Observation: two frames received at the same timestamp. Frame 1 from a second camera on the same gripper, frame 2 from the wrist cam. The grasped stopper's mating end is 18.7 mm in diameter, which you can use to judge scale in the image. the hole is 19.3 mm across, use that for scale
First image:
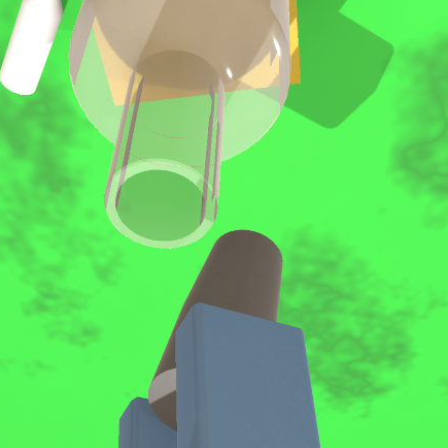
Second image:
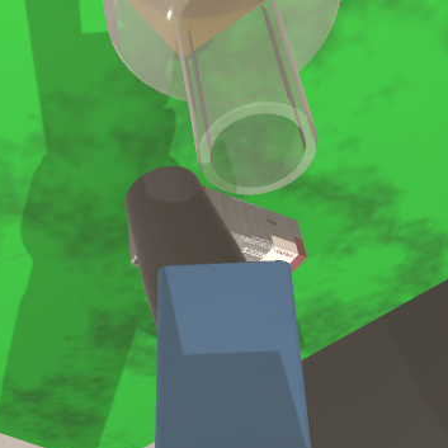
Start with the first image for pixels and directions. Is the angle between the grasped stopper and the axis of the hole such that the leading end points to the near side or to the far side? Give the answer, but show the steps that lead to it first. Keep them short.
If it were straight, the grasped stopper would be seen about 44° from end-on
It's seen about 40° from end-on
Its back end leans 44 - 40 = 4° to the near side, so its leading end points to the far side
=> far side

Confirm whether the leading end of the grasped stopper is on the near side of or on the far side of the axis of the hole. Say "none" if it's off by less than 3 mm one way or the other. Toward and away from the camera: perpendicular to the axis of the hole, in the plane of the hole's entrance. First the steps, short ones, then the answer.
The first image: leading end at (246, 259), hole at (160, 207)
The second image: leading end at (163, 196), hole at (258, 152)
Let g be the gap along the axis, d the offset away from the first image's camera, and s the offset to the right in the first image
s ≈ 19.1 mm
In the first image it looks 8.0 mm out along the axis: 0.65 g + 0.76 d - 0.07 s = 8.0
In the second image it looks 3.7 mm out along the axis: 0.68 g - 0.72 d + 0.12 s = 3.7
Solving: g = 7.9 mm, d = 5.5 mm
=> far side

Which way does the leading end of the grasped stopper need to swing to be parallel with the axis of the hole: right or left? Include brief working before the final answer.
Leading end at (246, 259)
10 mm back along its center line: (237, 290)
If it were straight, that would be at (245, 294)
The difference has a component of 8.7 px left
At about 4.96 px/mm, that's 8.7 / 4.96 = 1.8 mm
Its back end leans asin(1.8 / 10) = 10° that way, so its leading end points right
=> left

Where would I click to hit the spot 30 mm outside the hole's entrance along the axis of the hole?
(145, 312)

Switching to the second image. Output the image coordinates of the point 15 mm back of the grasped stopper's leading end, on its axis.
(185, 252)

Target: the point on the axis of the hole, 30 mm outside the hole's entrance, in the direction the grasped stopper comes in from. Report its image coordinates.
(285, 267)

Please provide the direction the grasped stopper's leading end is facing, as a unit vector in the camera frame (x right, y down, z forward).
[-0.30, -0.75, 0.58]

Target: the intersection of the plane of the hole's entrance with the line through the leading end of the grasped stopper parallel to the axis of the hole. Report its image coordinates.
(159, 168)

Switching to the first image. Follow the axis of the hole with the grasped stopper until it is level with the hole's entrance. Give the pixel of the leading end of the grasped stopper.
(247, 234)
